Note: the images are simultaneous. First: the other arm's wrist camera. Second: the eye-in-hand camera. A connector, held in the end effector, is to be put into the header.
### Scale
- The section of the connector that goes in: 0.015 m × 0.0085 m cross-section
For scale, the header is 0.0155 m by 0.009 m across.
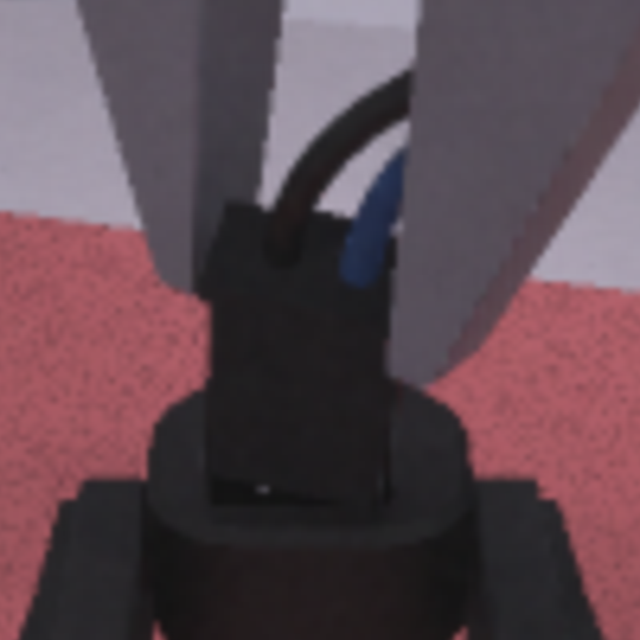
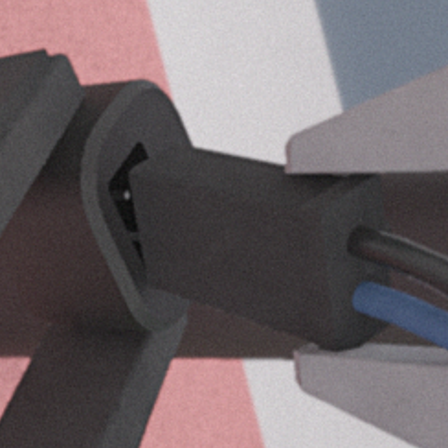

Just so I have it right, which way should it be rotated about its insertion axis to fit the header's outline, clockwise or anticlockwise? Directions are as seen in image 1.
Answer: Anticlockwise
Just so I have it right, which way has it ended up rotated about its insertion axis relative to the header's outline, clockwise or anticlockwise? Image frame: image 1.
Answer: Clockwise
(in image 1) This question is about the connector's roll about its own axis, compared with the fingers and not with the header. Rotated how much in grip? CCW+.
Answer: +21.1°
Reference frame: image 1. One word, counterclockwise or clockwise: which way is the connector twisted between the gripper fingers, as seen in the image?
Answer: counterclockwise
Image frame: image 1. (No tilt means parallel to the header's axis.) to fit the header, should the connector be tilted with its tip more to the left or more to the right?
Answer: right
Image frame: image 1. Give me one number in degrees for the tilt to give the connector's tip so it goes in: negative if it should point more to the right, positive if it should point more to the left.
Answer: -3.6°
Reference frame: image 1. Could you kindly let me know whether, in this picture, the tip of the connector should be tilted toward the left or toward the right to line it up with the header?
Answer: The tip should be tilted toward the right.
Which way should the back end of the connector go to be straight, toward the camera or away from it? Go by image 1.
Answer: Away from the camera, by 15.5°.
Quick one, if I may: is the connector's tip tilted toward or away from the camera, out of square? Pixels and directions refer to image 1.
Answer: Away
